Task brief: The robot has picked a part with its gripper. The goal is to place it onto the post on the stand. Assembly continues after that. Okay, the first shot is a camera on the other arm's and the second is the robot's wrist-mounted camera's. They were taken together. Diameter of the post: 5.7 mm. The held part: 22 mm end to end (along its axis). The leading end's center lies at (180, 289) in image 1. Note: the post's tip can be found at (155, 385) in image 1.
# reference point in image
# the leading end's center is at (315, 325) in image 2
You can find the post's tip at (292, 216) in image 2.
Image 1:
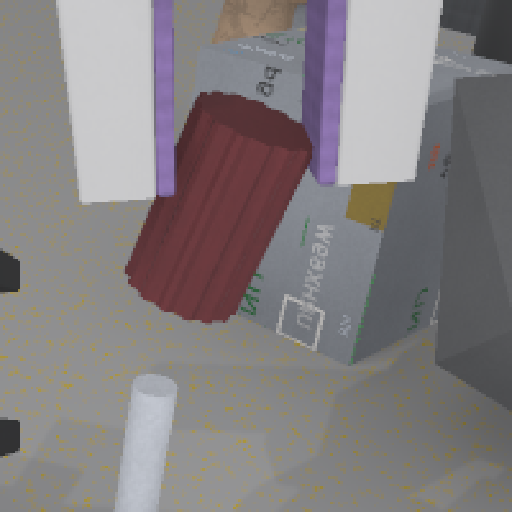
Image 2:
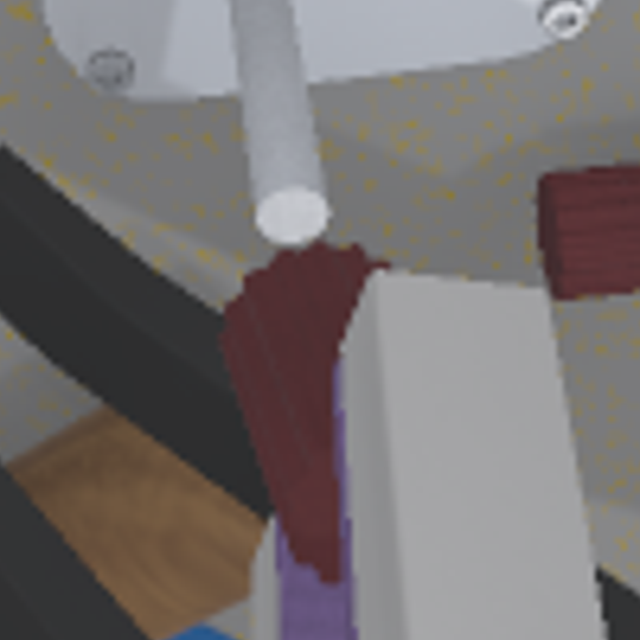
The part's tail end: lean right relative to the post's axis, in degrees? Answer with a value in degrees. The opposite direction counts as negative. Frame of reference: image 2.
8
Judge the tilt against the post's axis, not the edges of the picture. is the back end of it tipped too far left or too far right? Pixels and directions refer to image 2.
right
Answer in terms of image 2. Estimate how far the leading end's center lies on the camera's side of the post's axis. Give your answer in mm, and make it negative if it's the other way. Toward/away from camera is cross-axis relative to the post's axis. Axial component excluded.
1
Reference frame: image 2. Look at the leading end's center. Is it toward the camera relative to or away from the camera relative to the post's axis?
toward
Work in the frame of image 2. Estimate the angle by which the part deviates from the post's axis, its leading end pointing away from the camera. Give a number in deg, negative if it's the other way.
12
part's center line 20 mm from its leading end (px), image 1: (249, 137)
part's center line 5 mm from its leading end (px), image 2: (331, 362)
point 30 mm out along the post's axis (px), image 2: (338, 512)
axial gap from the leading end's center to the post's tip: 13 mm
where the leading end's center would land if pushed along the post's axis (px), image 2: (296, 204)
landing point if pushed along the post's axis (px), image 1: (164, 386)
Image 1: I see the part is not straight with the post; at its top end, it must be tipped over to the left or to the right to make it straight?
It must be tipped to the left.
